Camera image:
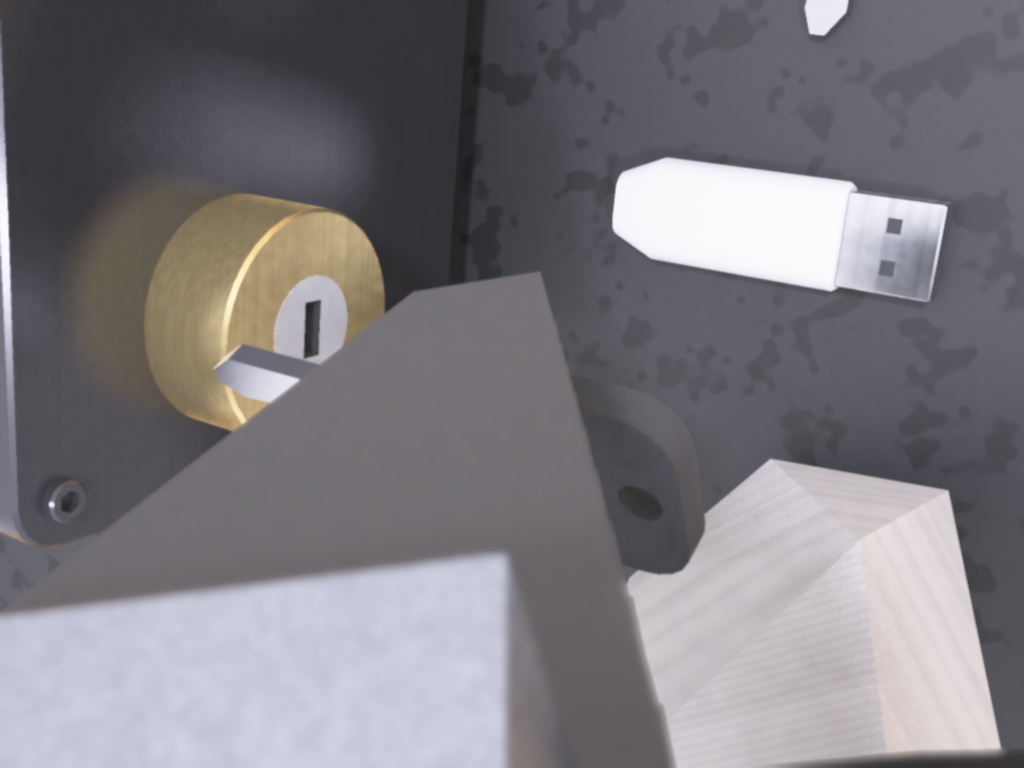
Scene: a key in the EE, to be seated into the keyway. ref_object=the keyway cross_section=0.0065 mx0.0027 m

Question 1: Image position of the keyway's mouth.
[312, 329]
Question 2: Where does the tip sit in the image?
[224, 367]
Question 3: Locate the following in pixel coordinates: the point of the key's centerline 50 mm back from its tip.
[677, 496]
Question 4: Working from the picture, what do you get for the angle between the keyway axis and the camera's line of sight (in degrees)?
51°
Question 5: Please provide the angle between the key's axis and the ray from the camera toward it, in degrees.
48°
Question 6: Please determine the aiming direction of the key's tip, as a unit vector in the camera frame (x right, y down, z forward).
[-0.85, -0.21, 0.48]
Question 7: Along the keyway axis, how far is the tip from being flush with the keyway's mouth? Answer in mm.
1.3 mm
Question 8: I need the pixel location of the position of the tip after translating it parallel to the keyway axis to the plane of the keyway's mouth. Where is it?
[215, 365]
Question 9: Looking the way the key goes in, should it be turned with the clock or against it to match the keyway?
With it
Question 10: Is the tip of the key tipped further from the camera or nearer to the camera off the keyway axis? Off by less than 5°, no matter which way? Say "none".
none
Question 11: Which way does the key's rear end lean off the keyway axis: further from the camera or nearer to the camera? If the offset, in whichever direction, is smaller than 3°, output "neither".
neither
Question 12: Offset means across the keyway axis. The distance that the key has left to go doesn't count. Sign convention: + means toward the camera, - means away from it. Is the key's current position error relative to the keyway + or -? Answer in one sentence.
The error is +.
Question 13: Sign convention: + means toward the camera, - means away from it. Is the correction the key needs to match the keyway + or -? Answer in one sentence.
The correction is -.
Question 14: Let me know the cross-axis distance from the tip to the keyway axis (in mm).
14.8 mm
